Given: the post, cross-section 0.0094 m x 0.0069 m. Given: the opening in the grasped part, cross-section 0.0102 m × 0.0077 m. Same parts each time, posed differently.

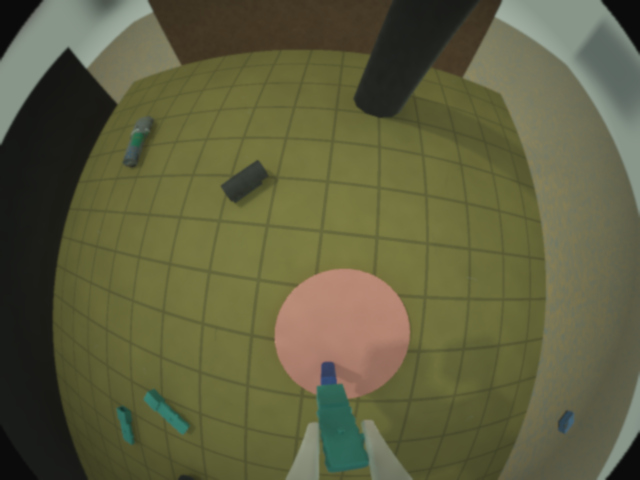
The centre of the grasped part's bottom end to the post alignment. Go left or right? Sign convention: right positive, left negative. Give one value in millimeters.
-0.2

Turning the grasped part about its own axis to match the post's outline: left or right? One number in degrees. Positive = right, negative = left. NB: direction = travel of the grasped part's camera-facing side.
0

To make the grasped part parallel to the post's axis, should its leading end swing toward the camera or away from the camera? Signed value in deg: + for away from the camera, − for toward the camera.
17

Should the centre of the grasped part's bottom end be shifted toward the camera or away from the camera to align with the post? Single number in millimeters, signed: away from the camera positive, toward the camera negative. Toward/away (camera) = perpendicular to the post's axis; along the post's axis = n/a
-1.6
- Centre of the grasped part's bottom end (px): x=329, y=392
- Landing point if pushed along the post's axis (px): x=329, y=385
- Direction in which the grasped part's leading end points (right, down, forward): [-0.12, -0.07, 0.99]
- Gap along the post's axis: 10.3 mm

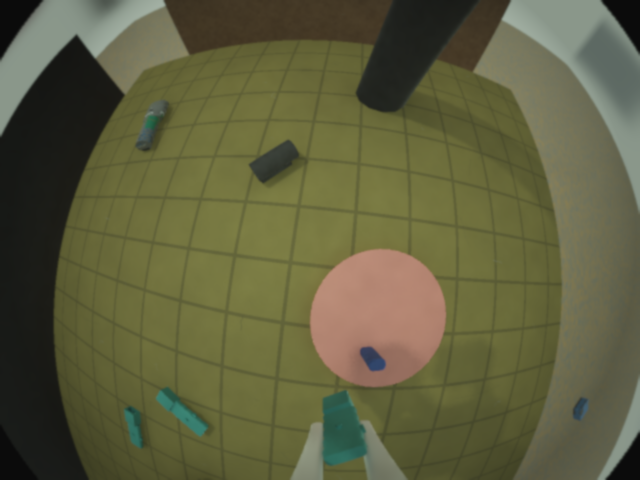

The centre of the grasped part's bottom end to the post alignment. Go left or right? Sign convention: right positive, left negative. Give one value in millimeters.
26.7

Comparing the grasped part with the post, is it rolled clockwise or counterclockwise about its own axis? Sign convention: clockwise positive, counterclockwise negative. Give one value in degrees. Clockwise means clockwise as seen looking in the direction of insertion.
-21

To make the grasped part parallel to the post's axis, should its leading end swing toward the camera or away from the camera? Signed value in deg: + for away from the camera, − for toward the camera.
0

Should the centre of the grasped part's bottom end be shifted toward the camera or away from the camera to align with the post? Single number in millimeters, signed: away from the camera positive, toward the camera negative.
-12.6
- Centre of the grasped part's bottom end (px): x=338, y=401
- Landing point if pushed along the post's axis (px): x=338, y=401
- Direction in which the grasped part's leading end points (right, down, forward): [0.01, 0.22, 0.97]
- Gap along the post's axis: 0.2 mm
